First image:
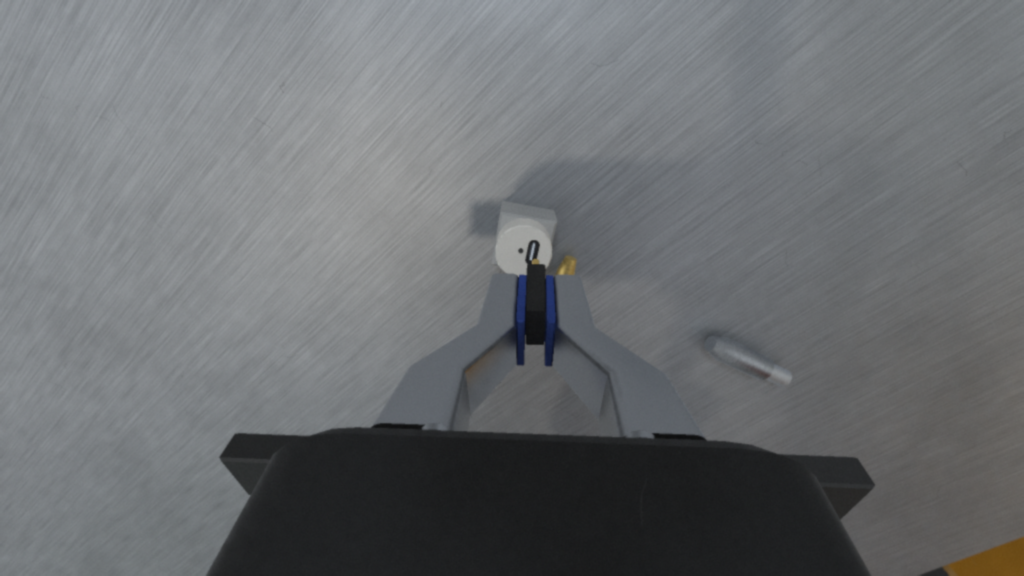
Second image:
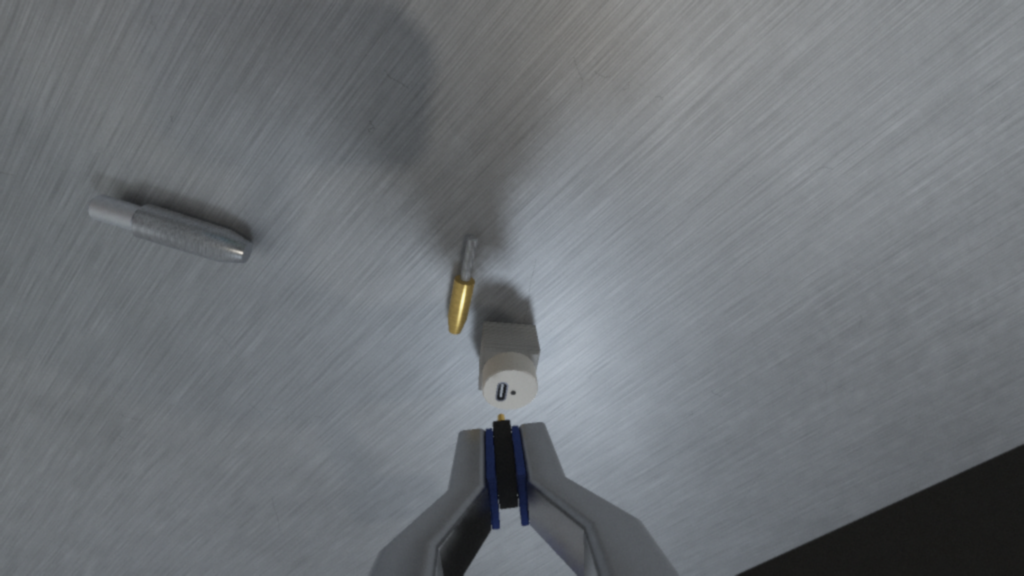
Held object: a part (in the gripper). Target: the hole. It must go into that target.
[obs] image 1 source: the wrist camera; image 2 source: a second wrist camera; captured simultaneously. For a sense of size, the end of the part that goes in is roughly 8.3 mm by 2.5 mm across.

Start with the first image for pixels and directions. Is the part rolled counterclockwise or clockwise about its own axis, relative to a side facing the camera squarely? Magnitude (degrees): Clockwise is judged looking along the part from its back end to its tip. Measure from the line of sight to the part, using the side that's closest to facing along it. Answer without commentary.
clockwise, 1 deg

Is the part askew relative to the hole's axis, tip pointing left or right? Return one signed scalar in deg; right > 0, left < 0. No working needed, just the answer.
3

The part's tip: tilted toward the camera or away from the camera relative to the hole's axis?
toward

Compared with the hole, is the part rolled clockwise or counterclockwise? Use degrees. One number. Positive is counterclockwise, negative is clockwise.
10

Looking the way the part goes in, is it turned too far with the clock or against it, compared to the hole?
Against it
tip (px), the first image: [535, 268]
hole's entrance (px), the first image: [532, 252]
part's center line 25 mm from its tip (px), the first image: [535, 318]
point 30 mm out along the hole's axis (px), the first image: [535, 287]
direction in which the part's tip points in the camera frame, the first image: [0.05, -0.60, 0.80]
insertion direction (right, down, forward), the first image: [0.02, -0.43, 0.90]
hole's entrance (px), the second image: [501, 391]
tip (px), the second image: [501, 423]
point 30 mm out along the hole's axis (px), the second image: [505, 461]
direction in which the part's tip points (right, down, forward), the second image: [-0.08, -0.32, 0.95]
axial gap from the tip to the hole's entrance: 1.50 cm
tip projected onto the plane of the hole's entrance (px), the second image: [499, 391]
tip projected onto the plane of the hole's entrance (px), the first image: [534, 253]
